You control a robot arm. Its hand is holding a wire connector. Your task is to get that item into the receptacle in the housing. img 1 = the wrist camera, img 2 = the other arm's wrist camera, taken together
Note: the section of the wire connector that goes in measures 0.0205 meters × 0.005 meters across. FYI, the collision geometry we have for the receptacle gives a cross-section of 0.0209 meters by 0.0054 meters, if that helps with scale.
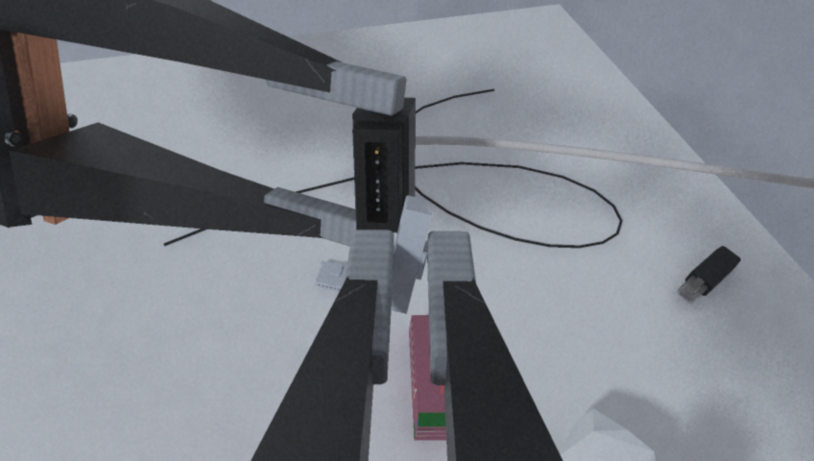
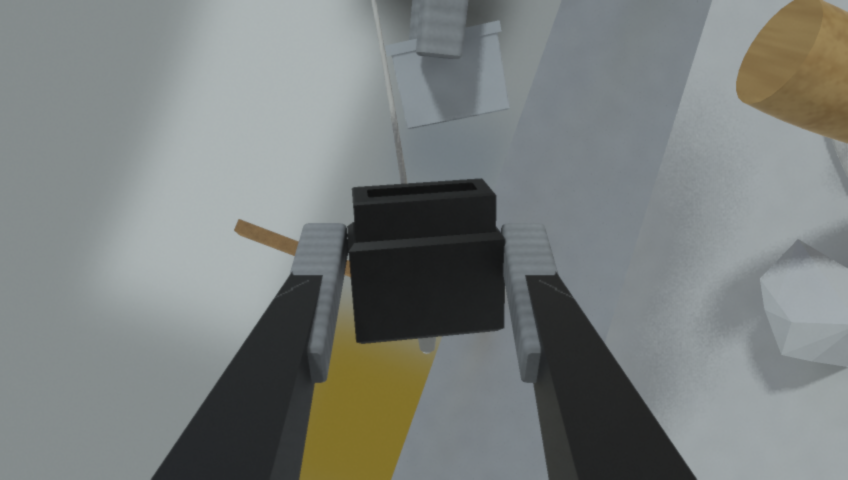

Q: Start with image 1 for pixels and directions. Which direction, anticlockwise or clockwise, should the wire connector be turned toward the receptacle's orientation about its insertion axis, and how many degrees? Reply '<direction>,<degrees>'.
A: anticlockwise,13
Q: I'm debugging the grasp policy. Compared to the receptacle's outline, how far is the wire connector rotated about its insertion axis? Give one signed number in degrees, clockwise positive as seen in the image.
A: 13°
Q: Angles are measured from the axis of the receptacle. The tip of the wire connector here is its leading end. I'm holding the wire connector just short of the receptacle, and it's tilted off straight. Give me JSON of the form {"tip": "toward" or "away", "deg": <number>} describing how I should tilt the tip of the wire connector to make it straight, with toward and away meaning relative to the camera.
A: {"tip": "toward", "deg": 10}
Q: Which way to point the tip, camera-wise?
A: Toward the camera.
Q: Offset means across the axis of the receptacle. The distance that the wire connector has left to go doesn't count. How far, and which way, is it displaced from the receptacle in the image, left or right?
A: 11 mm right
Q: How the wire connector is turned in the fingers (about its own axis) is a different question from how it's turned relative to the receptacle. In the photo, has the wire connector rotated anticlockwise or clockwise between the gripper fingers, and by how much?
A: It has rotated 13° clockwise between the fingers.
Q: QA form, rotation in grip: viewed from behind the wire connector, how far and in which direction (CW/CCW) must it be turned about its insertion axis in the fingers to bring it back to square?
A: 13° CCW
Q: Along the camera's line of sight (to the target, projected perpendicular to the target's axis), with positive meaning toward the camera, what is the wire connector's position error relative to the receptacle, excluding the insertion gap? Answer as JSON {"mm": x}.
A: {"mm": -6}
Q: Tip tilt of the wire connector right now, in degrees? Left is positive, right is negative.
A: +2°
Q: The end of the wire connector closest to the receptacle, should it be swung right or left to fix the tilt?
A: It should be swung right.
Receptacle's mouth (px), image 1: [376, 183]
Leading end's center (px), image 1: [406, 239]
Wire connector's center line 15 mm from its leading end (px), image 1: [406, 260]
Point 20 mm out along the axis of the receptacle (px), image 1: [363, 217]
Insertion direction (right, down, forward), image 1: [0.10, -0.43, 0.90]
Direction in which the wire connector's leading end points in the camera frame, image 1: [0.01, -0.28, 0.96]
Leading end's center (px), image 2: [458, 118]
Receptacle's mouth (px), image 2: [421, 189]
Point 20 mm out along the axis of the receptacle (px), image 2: [417, 83]
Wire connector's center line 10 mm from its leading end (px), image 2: [448, 67]
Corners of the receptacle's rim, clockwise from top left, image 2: [366, 189], [472, 182], [478, 189], [367, 197]
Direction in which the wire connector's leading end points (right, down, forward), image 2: [0.21, 0.93, 0.29]
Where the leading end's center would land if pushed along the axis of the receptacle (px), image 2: [459, 175]
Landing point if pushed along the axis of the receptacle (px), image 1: [411, 218]
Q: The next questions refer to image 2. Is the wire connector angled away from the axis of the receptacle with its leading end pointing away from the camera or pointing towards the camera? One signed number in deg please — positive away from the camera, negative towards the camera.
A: -4
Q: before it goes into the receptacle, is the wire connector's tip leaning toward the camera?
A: yes
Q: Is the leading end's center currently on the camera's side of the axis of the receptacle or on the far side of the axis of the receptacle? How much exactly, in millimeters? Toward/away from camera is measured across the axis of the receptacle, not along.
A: Far side, 10 mm
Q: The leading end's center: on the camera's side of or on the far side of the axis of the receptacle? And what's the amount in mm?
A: Far side, 10 mm
